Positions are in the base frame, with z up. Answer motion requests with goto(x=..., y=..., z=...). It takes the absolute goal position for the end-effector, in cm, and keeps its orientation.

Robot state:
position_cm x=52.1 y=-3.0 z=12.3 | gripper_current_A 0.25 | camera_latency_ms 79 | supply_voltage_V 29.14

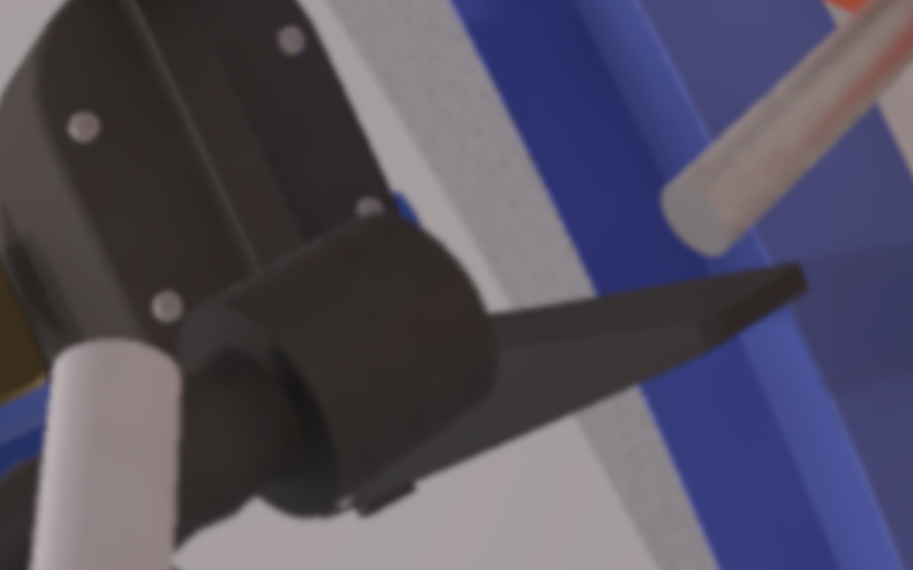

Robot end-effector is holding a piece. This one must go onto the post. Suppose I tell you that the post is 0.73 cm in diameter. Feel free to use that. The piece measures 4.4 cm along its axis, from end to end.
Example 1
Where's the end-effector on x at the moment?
52.1
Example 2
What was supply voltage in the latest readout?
29.14 V
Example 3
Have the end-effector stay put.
goto(x=52.1, y=-3.0, z=12.3)
